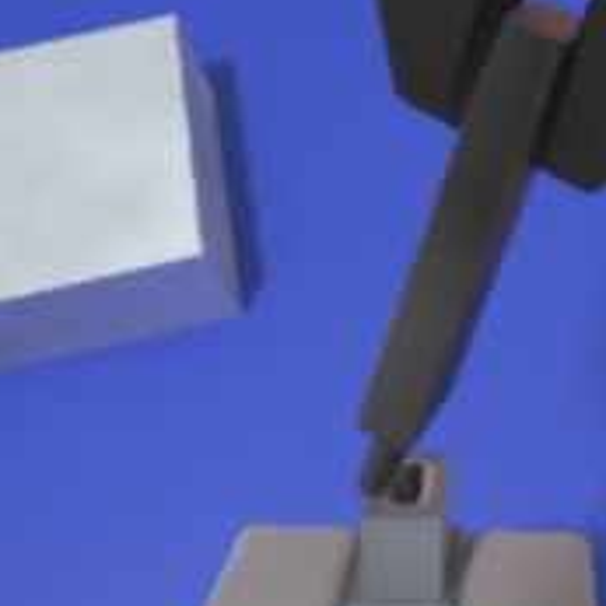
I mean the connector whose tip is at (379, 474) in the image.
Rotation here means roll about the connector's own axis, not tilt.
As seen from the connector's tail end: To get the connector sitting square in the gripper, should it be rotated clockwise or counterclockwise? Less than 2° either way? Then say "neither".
Clockwise

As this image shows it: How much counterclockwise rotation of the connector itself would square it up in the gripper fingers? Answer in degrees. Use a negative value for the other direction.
-10

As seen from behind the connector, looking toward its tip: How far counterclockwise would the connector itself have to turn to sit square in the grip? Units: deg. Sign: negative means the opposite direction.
-10
